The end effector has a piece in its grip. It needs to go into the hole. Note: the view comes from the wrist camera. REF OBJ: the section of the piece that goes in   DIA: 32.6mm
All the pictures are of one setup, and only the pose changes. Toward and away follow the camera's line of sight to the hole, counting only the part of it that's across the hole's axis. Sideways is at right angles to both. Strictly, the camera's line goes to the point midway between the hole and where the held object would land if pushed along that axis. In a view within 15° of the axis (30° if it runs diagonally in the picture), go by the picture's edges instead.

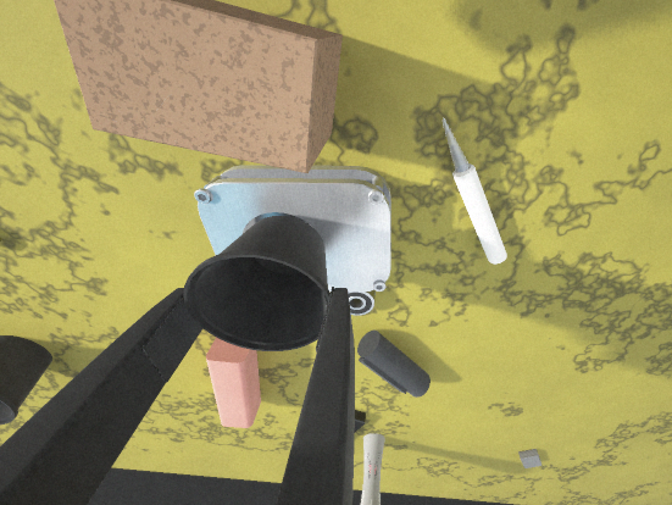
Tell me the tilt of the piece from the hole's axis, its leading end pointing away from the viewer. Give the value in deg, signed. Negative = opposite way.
0
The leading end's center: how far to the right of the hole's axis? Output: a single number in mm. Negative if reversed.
1
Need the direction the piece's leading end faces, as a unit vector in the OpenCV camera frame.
[-0.05, -0.57, 0.82]

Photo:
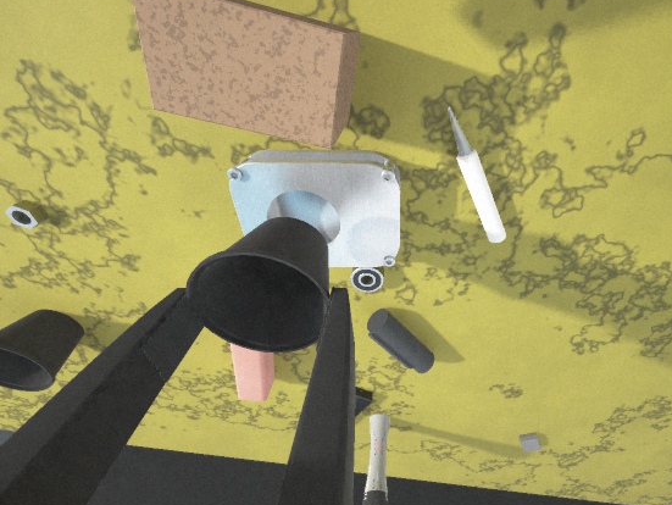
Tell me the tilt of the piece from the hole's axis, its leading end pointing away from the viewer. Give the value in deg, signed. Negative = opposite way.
0
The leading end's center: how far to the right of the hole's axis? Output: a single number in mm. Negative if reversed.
0
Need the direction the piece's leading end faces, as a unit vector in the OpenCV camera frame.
[0.00, -0.54, 0.84]

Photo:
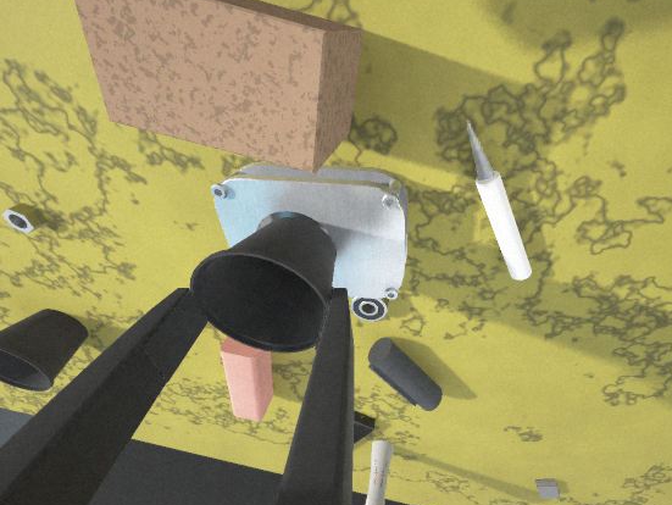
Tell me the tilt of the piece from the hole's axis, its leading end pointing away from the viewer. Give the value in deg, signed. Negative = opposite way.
0
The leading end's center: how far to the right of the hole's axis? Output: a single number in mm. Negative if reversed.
1
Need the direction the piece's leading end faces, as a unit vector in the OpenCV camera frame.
[0.10, -0.54, 0.83]

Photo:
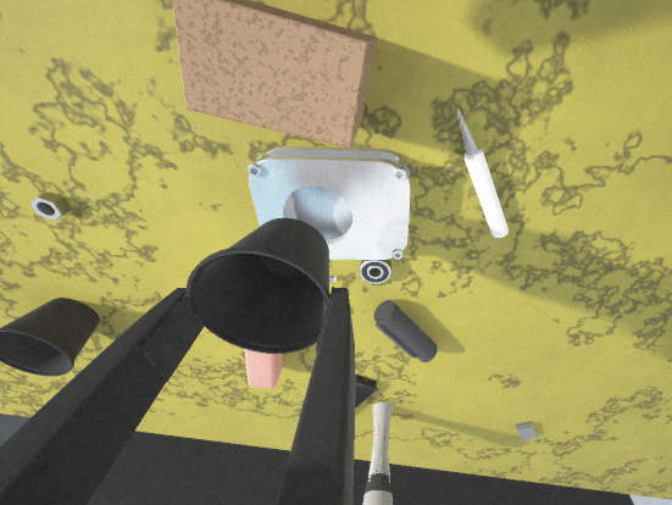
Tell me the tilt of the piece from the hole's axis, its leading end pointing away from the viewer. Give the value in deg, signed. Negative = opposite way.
2
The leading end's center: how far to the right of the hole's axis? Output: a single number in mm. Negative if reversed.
-5
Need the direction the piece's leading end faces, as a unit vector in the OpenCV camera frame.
[0.00, -0.52, 0.85]

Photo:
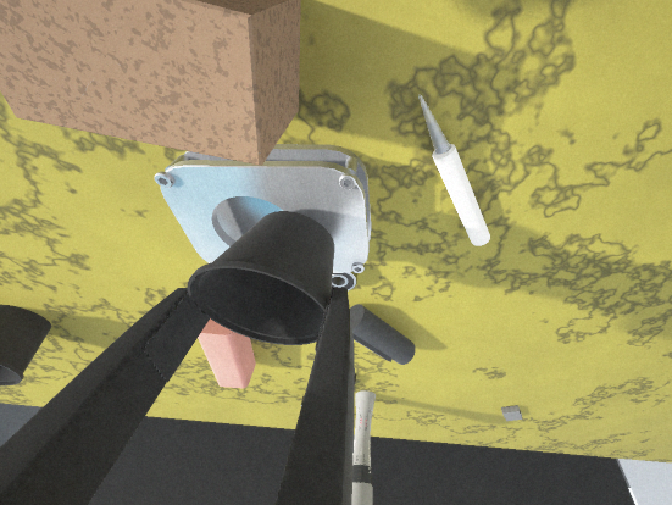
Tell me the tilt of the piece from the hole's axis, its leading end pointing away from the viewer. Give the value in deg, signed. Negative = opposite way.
-5
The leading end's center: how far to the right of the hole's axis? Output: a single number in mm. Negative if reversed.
16
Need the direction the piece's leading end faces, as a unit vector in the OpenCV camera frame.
[0.11, -0.68, 0.72]

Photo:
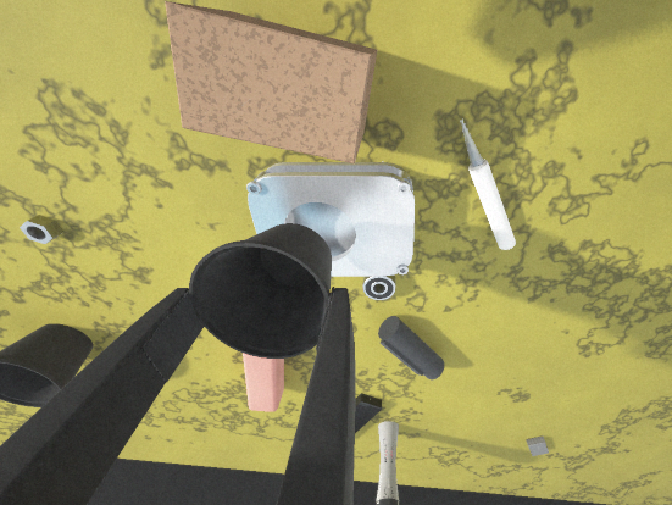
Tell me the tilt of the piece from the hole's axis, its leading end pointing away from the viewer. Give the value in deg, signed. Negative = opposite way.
6
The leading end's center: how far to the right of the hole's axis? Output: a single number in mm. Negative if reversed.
-6
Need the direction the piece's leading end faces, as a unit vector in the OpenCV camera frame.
[0.03, -0.41, 0.91]

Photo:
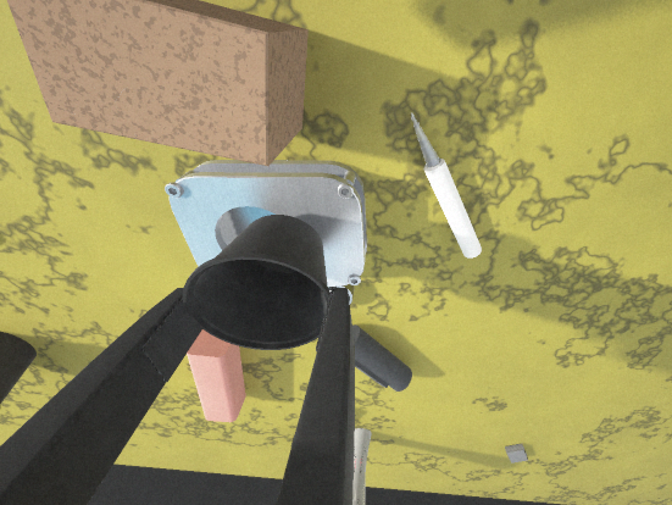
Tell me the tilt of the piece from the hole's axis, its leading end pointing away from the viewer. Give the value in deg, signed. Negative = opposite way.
-1
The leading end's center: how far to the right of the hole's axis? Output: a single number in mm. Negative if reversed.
11
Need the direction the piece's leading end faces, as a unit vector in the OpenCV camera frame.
[-0.07, -0.60, 0.80]

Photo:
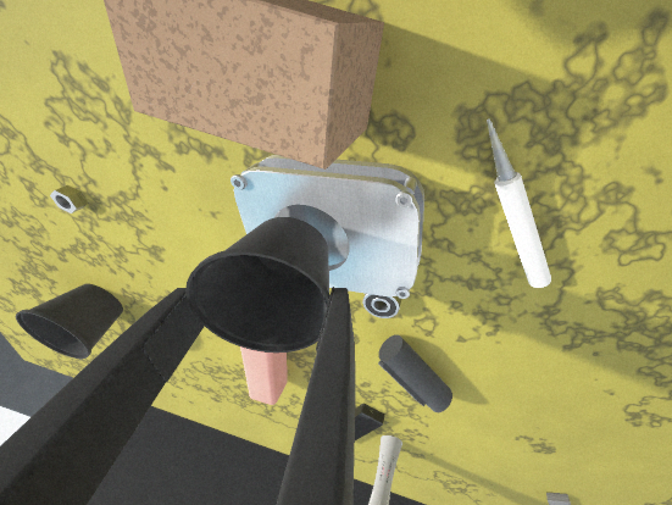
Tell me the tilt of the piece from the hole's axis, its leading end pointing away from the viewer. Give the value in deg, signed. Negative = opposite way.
8
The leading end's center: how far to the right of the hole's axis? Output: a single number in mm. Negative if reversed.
-4
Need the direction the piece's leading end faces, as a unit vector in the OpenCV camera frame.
[0.00, -0.54, 0.84]
